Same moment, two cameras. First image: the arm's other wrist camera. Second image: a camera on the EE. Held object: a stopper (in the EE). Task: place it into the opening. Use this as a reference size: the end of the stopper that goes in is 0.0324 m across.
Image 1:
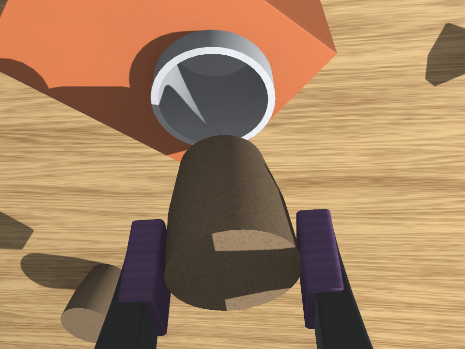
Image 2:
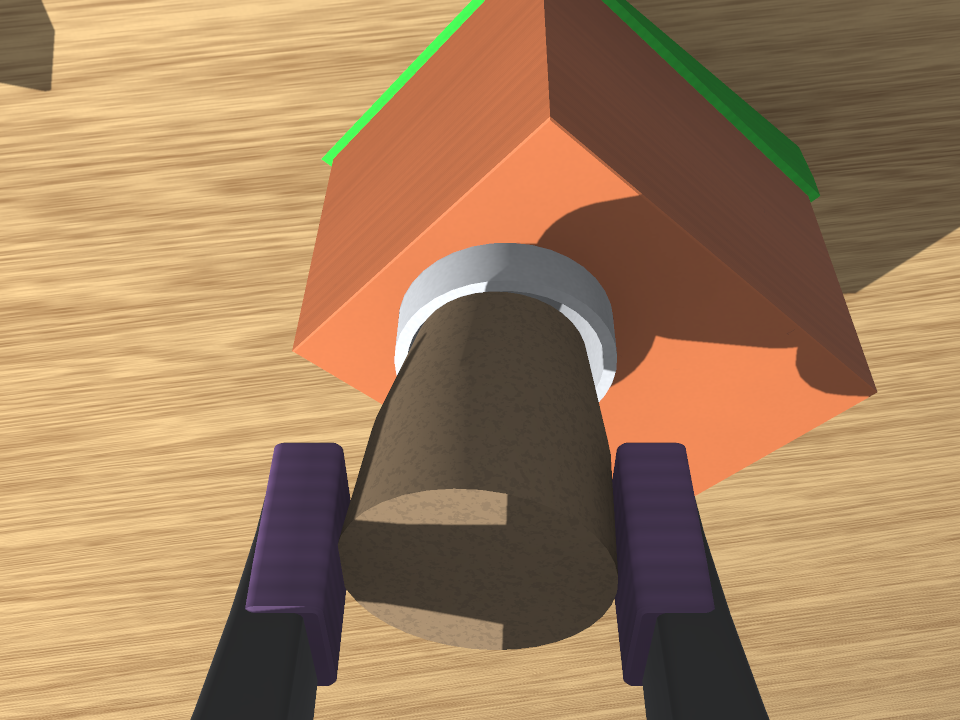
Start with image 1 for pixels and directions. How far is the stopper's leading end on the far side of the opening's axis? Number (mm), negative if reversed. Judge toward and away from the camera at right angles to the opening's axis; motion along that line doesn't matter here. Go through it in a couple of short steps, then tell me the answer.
Image 1: leading end at [221, 167], opening at [213, 102]
Image 2: leading end at [501, 356], opening at [505, 365]
Let g be the gap along the axis, d the offset away from image 1's camera, and s the offset to the right in image 1
s ≈ 2.6 mm
In image 1 it looks 19.4 mm out along the axis: 0.6 g + 0.8 d - 0.01 s = 19.4
In image 2 it looks -1.3 mm out along the axis: 0.71 g - 0.7 d - 0.09 s = -1.3
Solving: g = 12.9 mm, d = 14.6 mm
Final answer: 14.6
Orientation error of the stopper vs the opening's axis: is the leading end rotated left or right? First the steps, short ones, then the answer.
Leading end at [221, 167]
30 mm back along its center line: [231, 247]
If it were straight, that would be at [222, 247]
The difference has a component of 8.8 px right
At about 3.86 px/mm, that's 8.8 / 3.86 = 2.3 mm
Its back end leans asin(2.3 / 30) = 4° that way, so its leading end points left
Final answer: Left
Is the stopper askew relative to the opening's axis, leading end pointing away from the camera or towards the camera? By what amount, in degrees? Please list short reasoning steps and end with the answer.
Leading end at [221, 167]
30 mm back along its center line: [231, 247]
If it were straight, that would be at [222, 247]
The difference has a component of 0.6 px towards the camera
At about 2.34 px/mm, that's 0.6 / 2.34 = 0.3 mm
Its back end leans asin(0.3 / 30) = 1° that way, so its leading end points away from the camera
Final answer: 1 deg away
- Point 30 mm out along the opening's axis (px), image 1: [212, 172]
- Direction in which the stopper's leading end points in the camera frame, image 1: [-0.10, -0.70, 0.71]
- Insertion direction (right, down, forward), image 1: [-0.02, -0.71, 0.71]
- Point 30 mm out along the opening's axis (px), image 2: [505, 510]
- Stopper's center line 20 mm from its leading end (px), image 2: [488, 460]
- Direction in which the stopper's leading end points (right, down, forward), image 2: [0.10, -0.70, 0.71]
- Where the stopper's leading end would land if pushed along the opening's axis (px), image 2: [501, 298]
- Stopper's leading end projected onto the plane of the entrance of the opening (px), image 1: [221, 139]
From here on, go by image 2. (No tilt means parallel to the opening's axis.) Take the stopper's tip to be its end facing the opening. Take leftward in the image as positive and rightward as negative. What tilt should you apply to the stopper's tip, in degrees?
4°
